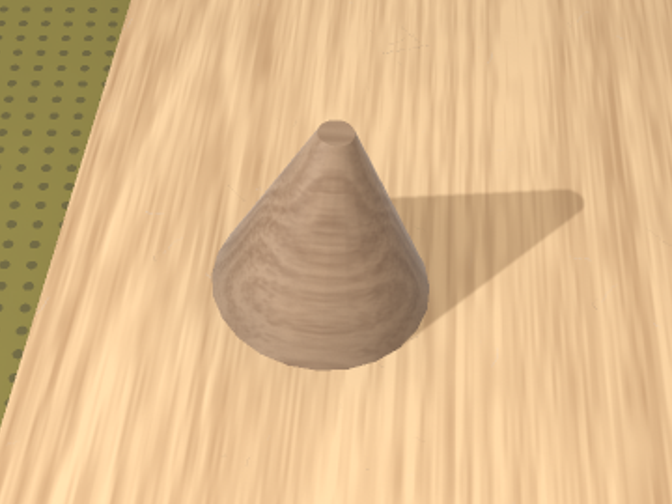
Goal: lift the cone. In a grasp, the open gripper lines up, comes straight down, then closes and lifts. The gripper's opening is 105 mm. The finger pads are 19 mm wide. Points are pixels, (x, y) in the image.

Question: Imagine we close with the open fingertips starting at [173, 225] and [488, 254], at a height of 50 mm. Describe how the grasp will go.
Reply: A finger catches its edge, and pushes it aside.
